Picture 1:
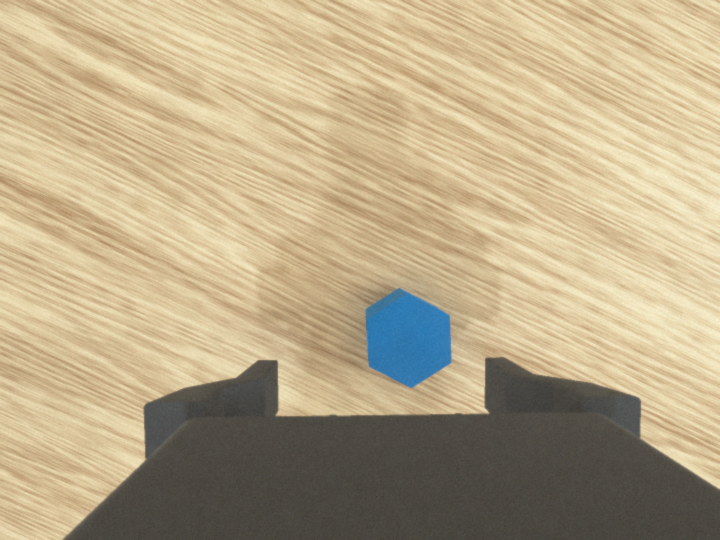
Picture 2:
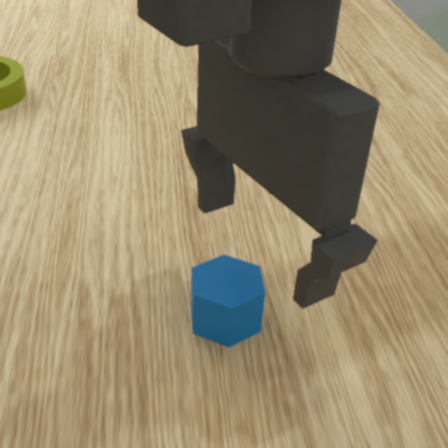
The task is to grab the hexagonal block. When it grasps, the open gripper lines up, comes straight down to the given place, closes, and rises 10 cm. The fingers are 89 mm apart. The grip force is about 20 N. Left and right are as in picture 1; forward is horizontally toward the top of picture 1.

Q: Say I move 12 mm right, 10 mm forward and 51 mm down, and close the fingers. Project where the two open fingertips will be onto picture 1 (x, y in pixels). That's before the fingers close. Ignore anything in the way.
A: [320, 334] and [472, 332]

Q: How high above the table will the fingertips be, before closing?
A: 18 mm

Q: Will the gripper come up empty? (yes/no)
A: no
